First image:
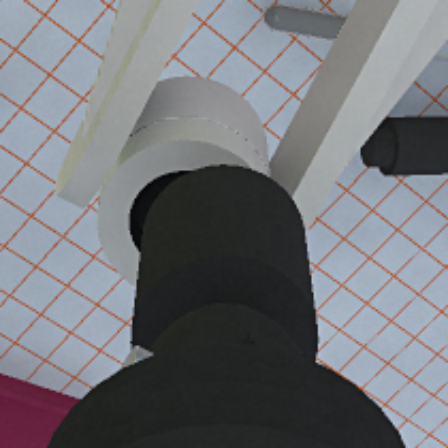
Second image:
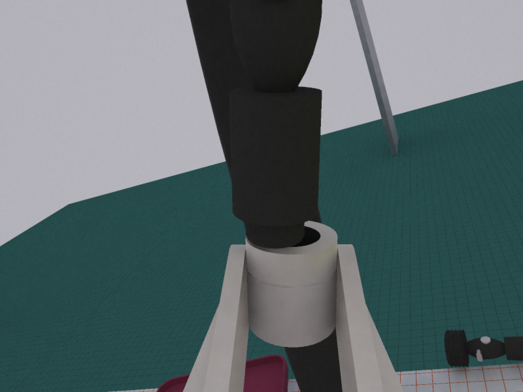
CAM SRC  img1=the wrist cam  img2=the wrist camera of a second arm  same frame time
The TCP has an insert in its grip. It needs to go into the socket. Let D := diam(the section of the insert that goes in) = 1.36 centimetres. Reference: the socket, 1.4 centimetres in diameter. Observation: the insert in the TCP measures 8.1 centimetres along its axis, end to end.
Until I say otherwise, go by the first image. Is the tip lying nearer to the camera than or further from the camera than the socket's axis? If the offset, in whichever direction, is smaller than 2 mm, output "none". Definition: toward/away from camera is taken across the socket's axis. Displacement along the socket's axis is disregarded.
none

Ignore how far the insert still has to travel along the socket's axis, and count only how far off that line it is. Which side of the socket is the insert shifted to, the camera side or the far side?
The camera side, 0.8 mm.

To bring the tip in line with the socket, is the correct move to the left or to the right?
left

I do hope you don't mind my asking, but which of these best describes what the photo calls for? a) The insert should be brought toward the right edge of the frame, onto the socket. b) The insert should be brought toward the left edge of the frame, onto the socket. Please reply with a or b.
b

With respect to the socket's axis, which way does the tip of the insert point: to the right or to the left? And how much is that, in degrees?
0°

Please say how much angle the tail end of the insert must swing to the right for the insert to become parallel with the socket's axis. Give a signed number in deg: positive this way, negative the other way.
0

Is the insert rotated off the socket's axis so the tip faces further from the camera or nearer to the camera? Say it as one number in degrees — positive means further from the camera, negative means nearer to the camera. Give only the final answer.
2

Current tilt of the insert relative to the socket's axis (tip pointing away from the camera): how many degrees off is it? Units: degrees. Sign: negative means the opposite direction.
2
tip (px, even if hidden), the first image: (223, 220)
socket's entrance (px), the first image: (184, 223)
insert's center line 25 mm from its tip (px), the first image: (224, 306)
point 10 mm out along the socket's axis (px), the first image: (183, 257)
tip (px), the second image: (274, 236)
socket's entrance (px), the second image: (291, 235)
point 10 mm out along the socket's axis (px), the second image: (290, 195)
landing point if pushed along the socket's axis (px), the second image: (275, 240)
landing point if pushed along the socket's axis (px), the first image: (223, 217)

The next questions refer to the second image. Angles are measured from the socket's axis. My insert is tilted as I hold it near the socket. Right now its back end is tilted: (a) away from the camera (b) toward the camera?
b

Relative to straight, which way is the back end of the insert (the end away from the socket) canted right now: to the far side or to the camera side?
Camera side

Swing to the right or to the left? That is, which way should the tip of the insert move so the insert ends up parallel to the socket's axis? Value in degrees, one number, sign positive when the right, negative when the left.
1
